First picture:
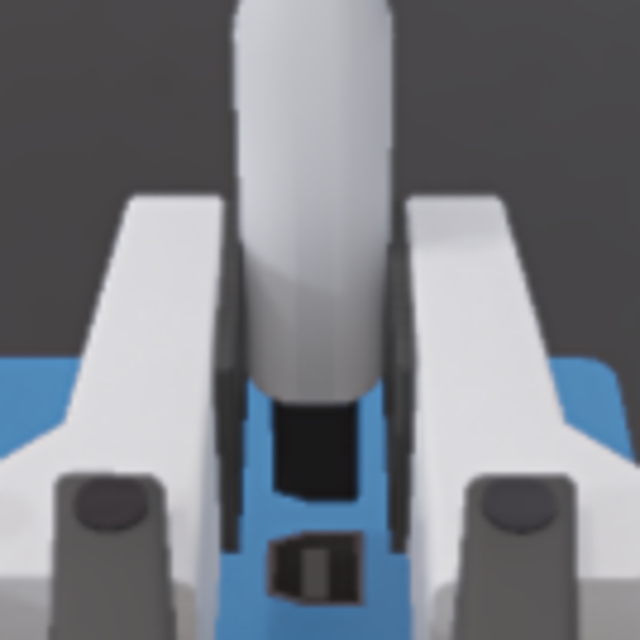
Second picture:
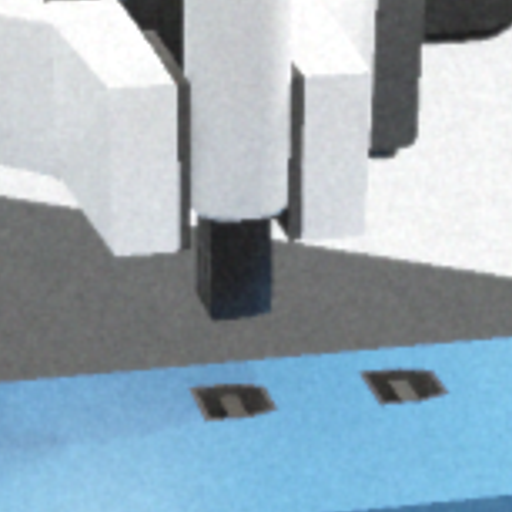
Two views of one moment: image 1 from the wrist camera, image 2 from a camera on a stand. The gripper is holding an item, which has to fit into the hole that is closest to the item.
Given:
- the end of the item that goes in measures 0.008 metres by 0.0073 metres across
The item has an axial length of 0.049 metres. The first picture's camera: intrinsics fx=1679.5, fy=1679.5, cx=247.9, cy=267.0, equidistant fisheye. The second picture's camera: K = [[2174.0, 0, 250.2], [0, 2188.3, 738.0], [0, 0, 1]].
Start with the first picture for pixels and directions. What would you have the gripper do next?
It's lined up and straight, so guide it straight in.
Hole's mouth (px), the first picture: (315, 567)
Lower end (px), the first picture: (315, 472)
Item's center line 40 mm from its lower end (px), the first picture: (314, 61)
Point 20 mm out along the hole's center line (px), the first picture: (316, 400)
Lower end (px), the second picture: (234, 306)
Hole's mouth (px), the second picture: (234, 401)
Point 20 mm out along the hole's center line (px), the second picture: (234, 236)
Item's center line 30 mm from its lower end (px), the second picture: (237, 39)
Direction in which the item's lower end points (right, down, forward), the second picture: [-0.01, 0.83, 0.55]
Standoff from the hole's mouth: 11.8 mm
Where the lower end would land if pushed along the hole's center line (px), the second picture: (234, 401)
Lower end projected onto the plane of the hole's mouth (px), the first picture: (315, 566)

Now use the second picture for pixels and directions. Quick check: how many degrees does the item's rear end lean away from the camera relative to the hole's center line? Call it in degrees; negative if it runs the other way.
0.0
